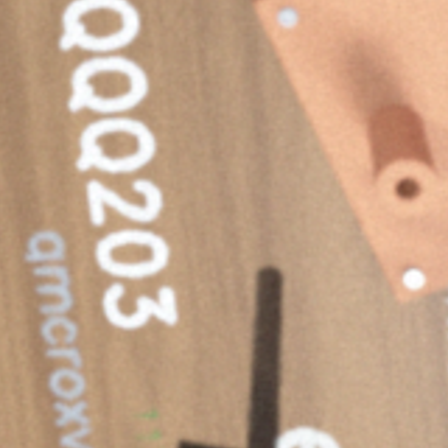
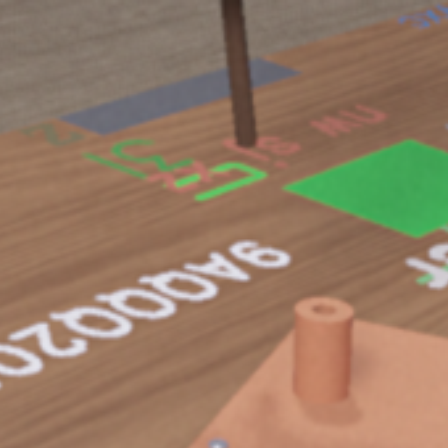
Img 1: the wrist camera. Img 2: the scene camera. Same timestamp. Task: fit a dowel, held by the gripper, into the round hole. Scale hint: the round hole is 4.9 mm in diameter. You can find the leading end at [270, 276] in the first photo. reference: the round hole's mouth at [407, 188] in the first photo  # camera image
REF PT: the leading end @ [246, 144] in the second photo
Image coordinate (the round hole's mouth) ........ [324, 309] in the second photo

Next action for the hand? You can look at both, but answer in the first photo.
Swing the dowel's tail end 2° to the right and 7° nearer to the camera, pivoting on its leading end. Shift the dowel 25 mm to the right and 6 mm further from the camera. Then guide it straight in.
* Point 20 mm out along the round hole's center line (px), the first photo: [424, 267]
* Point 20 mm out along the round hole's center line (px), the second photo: [327, 219]
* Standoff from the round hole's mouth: 27 mm
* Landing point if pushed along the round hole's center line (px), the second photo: [245, 265]
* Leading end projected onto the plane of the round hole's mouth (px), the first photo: [271, 170]
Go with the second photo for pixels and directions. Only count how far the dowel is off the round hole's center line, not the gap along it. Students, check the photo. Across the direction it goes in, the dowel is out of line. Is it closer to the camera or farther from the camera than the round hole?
Farther
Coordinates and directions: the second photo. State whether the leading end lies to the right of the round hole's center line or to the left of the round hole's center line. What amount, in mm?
Left, 16 mm
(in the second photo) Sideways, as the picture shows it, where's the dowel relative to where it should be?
Too far left
